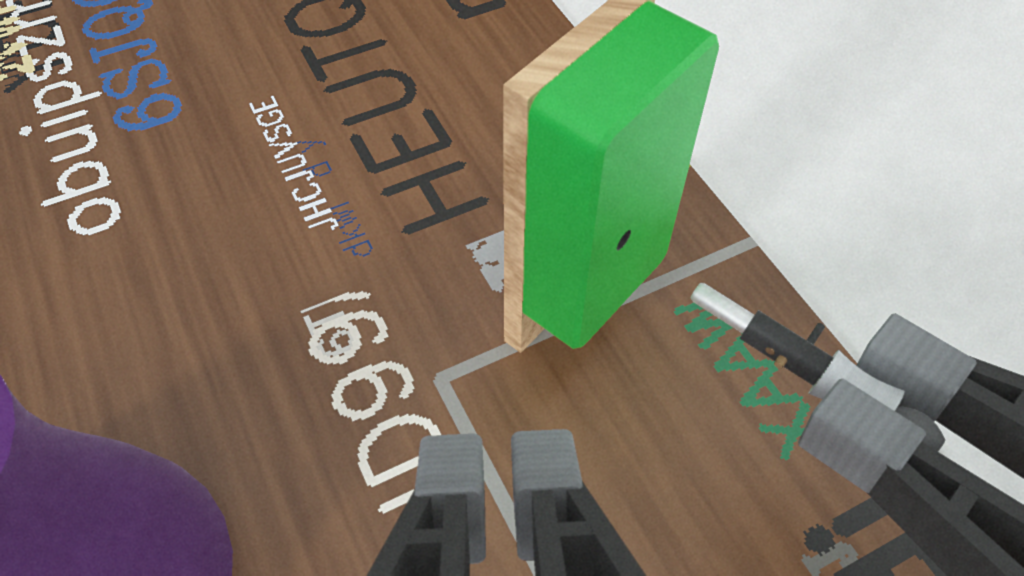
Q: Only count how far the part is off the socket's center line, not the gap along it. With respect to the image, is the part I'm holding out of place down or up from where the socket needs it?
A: down
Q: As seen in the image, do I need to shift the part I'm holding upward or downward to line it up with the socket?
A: upward
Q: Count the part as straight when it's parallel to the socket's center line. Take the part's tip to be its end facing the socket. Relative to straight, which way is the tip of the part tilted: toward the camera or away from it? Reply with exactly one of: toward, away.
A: toward
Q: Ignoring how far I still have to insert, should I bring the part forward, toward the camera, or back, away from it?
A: I should bring it forward.
